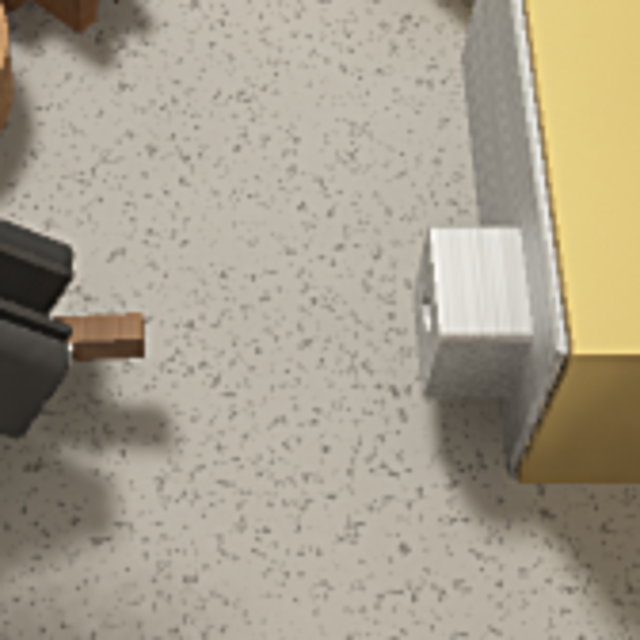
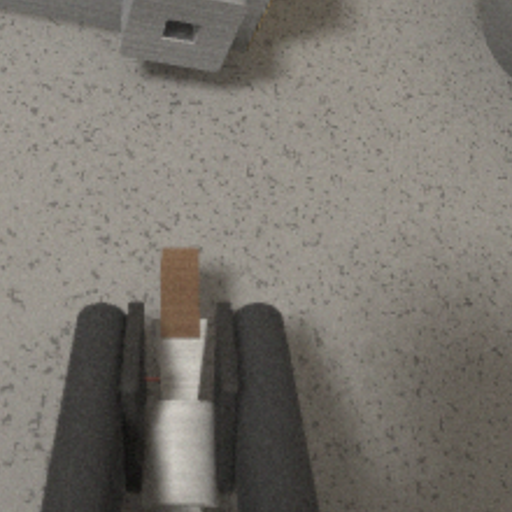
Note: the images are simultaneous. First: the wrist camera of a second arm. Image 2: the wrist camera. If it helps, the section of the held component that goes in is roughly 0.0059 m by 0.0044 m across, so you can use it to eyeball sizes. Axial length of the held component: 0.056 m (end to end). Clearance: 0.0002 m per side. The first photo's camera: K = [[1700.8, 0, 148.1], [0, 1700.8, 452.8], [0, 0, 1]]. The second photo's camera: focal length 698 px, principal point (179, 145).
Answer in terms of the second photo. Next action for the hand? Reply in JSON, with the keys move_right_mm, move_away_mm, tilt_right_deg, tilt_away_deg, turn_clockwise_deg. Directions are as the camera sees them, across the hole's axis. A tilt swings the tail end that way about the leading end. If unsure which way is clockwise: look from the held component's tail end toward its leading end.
{"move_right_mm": 0.0, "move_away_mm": -4.6, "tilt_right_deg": 0, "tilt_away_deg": -4, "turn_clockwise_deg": 15}
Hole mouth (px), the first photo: (425, 313)
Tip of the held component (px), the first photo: (144, 335)
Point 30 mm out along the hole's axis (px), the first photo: (234, 314)
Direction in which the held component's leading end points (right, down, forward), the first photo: [1.00, -0.05, -0.05]
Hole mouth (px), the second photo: (180, 32)
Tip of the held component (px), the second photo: (179, 252)
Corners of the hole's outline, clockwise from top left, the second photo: (167, 20), (200, 26), (193, 43), (161, 37)
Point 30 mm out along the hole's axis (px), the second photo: (180, 163)
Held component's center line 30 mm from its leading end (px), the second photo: (179, 453)
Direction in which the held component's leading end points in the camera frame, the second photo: [0.00, -0.86, 0.51]
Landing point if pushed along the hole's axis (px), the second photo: (180, 48)
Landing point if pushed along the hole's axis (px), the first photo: (422, 334)
